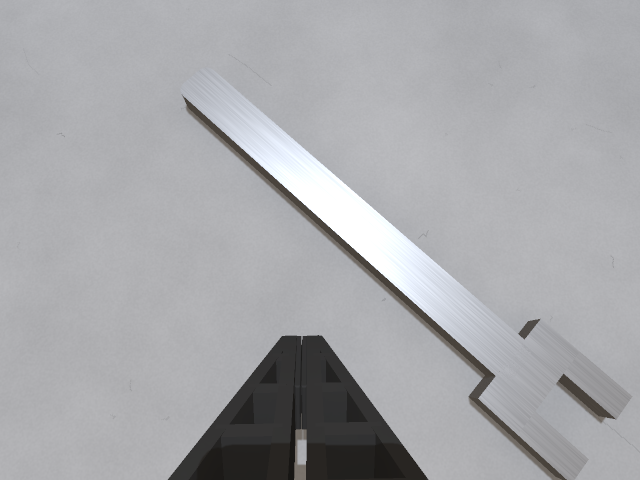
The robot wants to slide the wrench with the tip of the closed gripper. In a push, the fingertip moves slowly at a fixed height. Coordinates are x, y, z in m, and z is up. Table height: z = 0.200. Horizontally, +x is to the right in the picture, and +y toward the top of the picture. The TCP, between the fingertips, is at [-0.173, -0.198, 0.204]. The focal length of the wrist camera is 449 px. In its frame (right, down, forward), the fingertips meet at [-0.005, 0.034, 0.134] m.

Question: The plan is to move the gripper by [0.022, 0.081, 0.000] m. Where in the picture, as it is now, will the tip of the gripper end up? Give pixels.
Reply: [368, 112]

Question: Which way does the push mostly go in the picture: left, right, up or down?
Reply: up

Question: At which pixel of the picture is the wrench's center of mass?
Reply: [393, 259]

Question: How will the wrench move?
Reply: It slides, and turns clockwise by about 30° (seen from above).
